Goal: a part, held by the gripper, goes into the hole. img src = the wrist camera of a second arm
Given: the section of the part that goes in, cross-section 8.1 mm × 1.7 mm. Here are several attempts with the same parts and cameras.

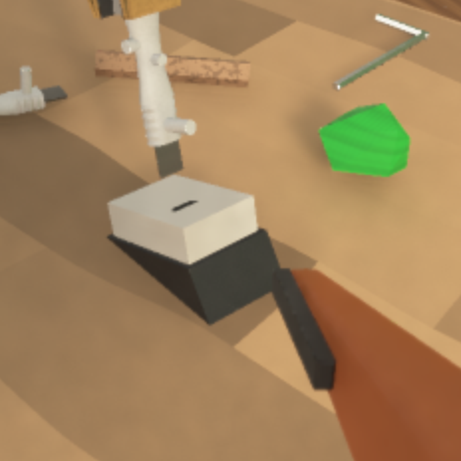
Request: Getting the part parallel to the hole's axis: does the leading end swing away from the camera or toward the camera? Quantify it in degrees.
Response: Away, 1.7 degrees
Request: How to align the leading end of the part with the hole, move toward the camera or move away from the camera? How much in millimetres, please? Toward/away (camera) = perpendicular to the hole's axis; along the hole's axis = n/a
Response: Away, 1.7 mm
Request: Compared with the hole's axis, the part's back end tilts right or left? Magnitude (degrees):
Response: Left, 1.2 degrees
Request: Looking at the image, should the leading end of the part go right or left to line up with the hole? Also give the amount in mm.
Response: Right, 2.2 mm
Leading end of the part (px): [170, 173]

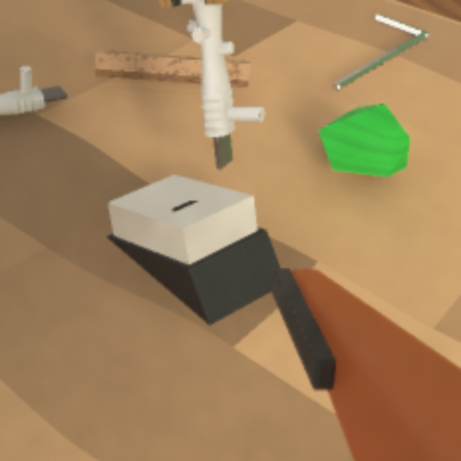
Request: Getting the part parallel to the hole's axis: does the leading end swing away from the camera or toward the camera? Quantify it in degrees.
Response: Away, 0.6 degrees
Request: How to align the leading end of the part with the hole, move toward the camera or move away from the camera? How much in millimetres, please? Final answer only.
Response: Away, 2.1 mm
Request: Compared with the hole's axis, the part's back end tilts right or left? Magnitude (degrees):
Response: Right, 1.5 degrees
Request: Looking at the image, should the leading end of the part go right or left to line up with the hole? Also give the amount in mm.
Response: Left, 12.2 mm
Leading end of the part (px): [224, 164]

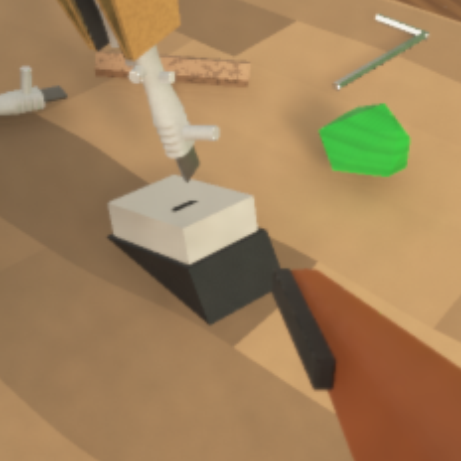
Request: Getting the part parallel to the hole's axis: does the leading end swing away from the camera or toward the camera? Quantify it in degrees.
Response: Toward, 16.6 degrees
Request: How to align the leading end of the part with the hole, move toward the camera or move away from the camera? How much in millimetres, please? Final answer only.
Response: Away, 2.0 mm
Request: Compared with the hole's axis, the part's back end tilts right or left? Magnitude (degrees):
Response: Left, 10.8 degrees
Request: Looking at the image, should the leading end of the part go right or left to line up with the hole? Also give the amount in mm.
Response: Left, 3.3 mm
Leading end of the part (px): [191, 173]

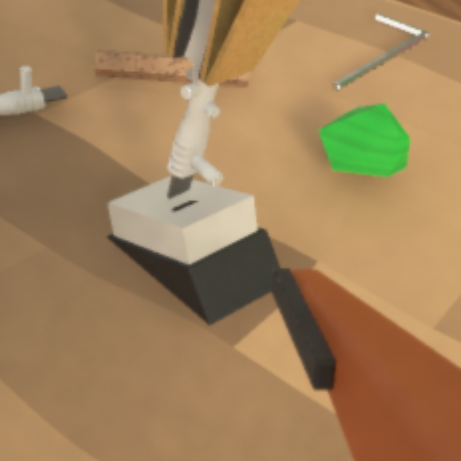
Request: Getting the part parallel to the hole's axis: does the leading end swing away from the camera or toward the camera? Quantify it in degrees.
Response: Toward, 22.3 degrees
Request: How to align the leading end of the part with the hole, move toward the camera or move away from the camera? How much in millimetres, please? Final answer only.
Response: Toward, 1.1 mm
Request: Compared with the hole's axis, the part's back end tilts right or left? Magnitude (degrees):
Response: Right, 17.9 degrees
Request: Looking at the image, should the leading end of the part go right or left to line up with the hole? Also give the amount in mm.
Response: Right, 1.3 mm
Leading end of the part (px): [177, 193]

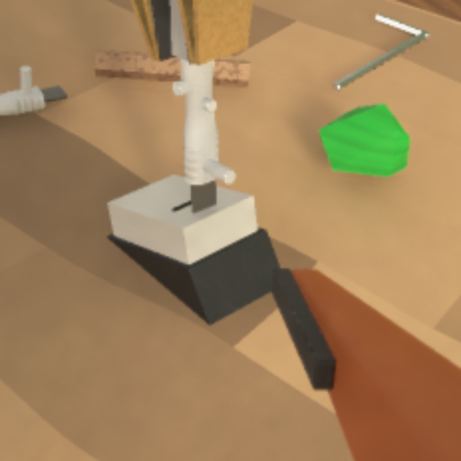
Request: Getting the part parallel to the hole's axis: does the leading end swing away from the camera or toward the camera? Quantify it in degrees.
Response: Toward, 7.7 degrees
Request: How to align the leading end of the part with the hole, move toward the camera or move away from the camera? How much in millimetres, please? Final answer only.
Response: Away, 4.9 mm
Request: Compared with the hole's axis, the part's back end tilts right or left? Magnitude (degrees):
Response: Right, 5.5 degrees
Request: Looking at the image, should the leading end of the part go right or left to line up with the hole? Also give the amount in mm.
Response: Left, 4.9 mm
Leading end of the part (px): [202, 208]

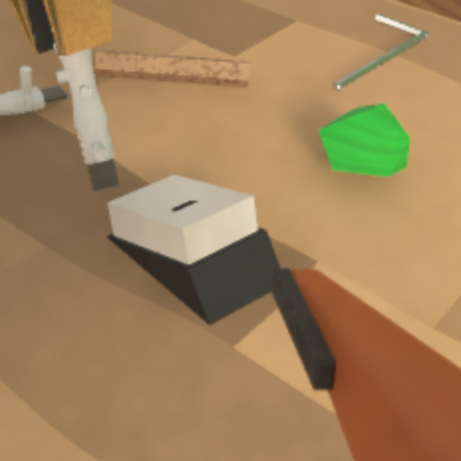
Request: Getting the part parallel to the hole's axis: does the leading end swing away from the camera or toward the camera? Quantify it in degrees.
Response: Away, 0.1 degrees
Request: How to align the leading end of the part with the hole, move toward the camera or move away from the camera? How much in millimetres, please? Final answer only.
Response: Toward, 25.4 mm
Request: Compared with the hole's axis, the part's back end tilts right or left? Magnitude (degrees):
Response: Left, 1.7 degrees
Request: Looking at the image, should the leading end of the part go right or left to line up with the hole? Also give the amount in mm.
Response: Right, 21.1 mm
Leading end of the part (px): [106, 187]

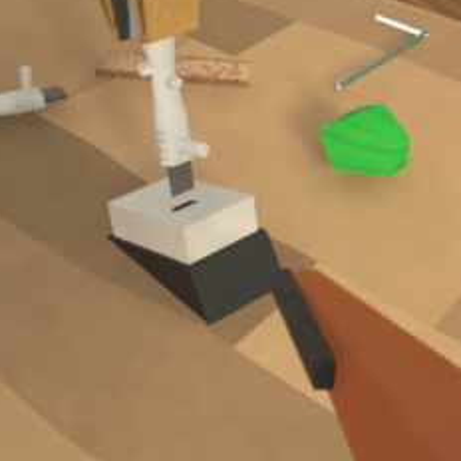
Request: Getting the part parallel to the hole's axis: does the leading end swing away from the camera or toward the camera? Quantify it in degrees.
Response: 0.0 degrees
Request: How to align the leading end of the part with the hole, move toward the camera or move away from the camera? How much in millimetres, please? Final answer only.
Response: 0.0 mm
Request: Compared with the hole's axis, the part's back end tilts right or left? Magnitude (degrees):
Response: 0.0 degrees
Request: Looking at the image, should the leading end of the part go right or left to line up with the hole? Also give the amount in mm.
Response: 0.0 mm
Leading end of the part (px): [181, 192]

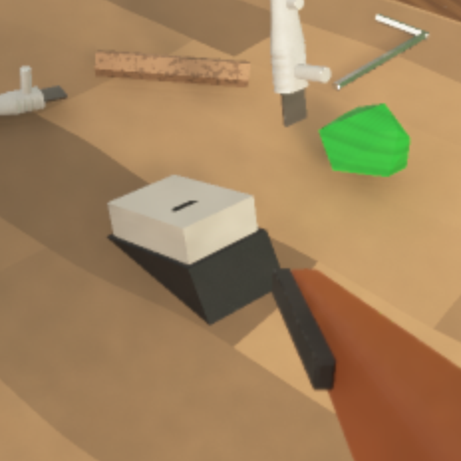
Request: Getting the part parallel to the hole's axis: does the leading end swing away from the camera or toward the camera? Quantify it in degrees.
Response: Toward, 2.3 degrees
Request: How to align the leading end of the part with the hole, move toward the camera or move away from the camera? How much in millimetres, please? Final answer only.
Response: Away, 0.4 mm
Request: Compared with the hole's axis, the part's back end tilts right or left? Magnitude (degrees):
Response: 0.0 degrees
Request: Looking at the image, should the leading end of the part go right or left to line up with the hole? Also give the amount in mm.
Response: Left, 31.6 mm
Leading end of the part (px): [294, 122]
